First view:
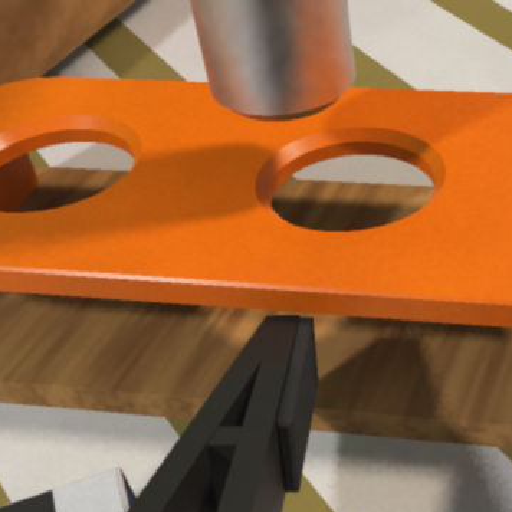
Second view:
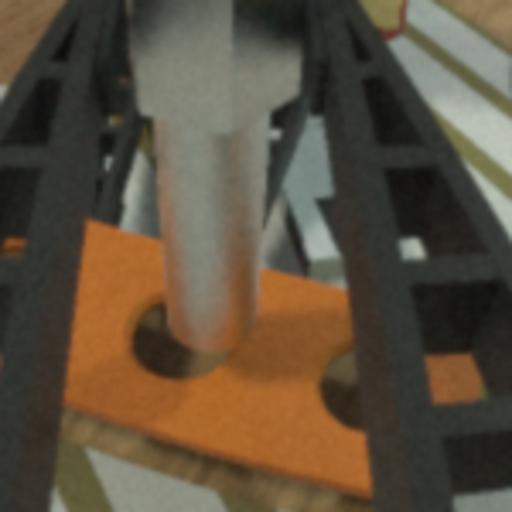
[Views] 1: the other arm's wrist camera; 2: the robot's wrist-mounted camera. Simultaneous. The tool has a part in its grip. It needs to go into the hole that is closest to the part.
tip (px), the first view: (285, 92)
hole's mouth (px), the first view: (350, 175)
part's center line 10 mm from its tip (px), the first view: (273, 20)
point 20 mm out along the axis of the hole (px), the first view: (333, 38)
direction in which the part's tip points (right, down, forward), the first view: [0.04, 0.71, 0.70]
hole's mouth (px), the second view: (181, 333)
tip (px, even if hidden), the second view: (211, 320)
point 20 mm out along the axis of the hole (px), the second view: (178, 283)
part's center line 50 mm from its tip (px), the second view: (211, 158)
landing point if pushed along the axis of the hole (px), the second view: (212, 348)
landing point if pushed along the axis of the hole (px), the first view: (297, 167)
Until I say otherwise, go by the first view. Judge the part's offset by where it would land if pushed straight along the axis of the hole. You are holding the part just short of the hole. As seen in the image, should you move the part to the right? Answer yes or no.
Yes
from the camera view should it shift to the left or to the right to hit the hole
to the right
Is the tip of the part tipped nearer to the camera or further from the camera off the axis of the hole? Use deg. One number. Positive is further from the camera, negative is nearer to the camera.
0
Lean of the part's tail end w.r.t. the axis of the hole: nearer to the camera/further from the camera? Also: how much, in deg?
0°
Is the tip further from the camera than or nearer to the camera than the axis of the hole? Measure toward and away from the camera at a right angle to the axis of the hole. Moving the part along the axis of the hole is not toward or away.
further
